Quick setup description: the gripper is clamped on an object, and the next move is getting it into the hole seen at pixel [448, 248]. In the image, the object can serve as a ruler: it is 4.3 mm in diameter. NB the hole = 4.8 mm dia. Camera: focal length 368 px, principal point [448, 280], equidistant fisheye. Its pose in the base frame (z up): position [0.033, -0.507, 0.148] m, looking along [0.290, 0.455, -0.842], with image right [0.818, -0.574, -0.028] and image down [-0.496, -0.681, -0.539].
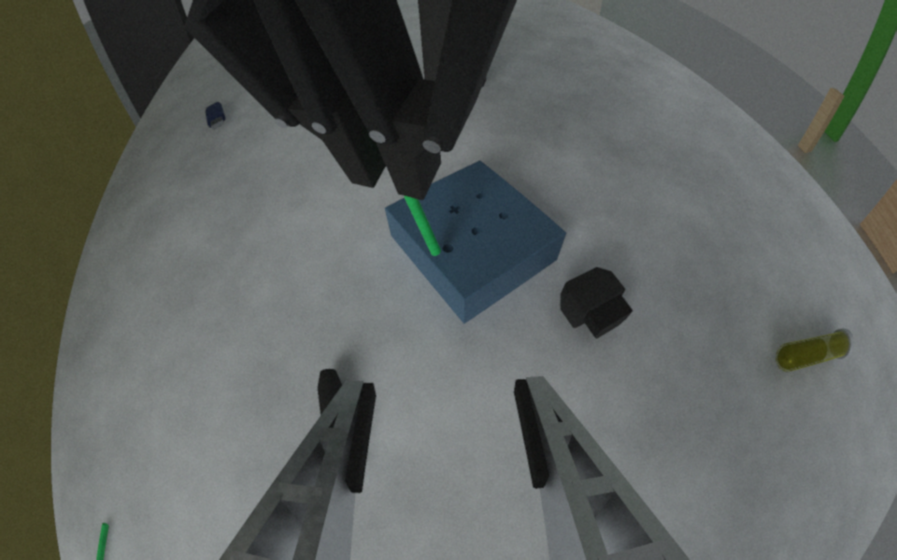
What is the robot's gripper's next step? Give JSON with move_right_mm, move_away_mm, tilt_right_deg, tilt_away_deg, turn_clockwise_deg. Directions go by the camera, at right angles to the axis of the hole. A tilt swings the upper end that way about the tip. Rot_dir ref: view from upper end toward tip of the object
{"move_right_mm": 5.0, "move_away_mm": 4.9, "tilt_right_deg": 14, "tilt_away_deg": -8, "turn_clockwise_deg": 0}
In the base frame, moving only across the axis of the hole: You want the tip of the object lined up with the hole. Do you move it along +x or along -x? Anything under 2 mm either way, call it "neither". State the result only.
+x
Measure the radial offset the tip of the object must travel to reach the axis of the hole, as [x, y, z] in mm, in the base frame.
[6.8, 1.5, 0.0]
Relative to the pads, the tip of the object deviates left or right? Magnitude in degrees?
right, 16.2 degrees
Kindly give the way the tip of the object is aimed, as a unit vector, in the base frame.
[0.14, -0.24, -0.96]
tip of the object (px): [436, 252]
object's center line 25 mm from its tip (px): [415, 208]
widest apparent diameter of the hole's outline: 11 px
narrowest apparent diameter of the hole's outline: 9 px
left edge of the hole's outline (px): [442, 248]
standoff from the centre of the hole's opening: 4 mm
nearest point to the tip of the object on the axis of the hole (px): [447, 242]
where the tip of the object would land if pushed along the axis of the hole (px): [436, 257]
